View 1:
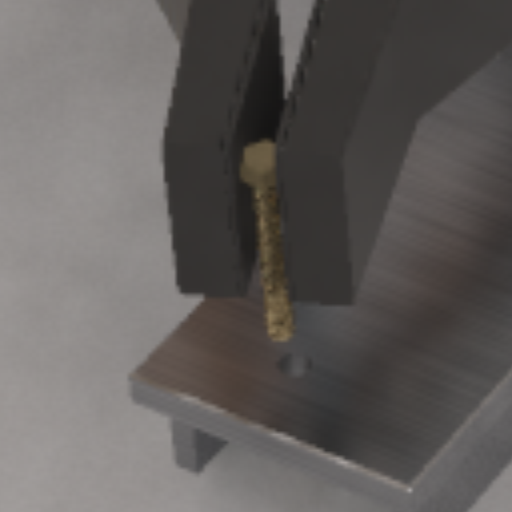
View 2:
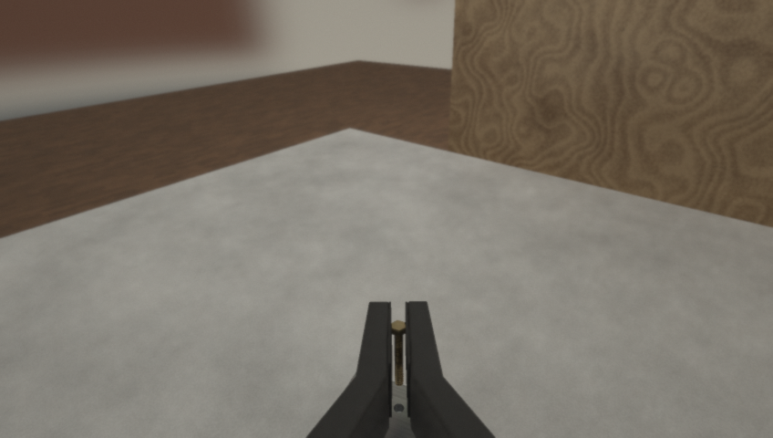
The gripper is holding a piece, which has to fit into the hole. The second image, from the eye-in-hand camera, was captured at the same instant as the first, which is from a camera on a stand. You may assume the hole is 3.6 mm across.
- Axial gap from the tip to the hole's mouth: 8 mm
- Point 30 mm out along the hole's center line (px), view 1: [275, 160]
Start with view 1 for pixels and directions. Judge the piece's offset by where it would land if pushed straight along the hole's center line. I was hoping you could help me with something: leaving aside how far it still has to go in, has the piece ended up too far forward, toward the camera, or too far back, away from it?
forward
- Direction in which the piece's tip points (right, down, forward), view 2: [0.02, 0.88, 0.47]
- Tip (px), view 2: [399, 382]
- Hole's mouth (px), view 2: [398, 408]
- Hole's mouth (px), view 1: [294, 364]
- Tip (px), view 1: [281, 332]
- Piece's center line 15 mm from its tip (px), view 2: [398, 350]
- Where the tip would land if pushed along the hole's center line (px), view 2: [399, 399]
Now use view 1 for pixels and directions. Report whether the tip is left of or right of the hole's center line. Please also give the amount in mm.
1 mm left
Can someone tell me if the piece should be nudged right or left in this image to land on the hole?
It should be nudged right.
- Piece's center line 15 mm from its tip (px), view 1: [271, 230]
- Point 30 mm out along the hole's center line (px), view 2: [397, 342]
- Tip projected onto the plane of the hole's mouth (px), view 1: [286, 386]
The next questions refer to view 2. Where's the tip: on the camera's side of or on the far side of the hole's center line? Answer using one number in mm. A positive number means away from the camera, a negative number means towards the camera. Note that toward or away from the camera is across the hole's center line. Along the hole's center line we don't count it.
3
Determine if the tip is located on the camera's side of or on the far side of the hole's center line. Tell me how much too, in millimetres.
3 mm to the far side
